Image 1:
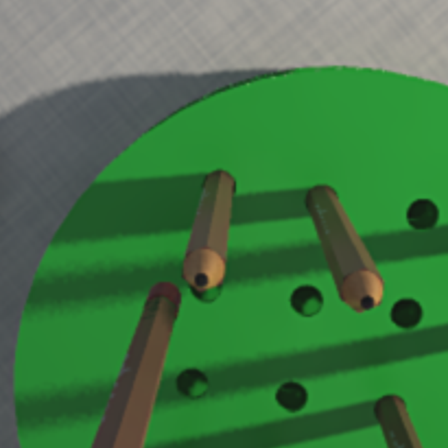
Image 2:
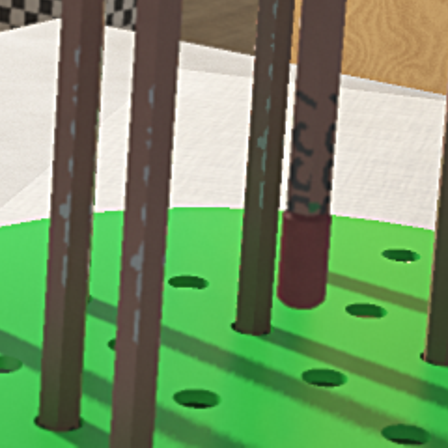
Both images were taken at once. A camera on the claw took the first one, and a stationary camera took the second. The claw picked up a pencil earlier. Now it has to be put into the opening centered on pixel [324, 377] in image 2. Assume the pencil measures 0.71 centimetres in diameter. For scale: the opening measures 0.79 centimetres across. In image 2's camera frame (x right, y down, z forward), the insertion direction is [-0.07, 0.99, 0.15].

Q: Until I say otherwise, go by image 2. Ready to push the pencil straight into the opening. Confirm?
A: No. Move the pencil 4.6 mm to the right and 41.3 mm away from the viewer. Then slide it straight in.
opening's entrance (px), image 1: (291, 397)
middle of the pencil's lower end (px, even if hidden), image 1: (165, 297)
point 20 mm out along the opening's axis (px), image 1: (294, 423)
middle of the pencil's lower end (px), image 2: (300, 303)
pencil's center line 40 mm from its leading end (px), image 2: (321, 30)
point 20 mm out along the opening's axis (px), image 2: (333, 262)
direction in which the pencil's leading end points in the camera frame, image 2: [-0.07, 0.99, 0.15]
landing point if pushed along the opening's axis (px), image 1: (173, 271)
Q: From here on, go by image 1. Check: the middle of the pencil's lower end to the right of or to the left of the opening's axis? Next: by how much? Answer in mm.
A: left, 27.8 mm
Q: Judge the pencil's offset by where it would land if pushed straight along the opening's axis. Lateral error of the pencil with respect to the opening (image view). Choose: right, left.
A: Left
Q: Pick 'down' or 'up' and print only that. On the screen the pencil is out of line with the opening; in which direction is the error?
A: up
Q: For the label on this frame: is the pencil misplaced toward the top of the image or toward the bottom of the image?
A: Top
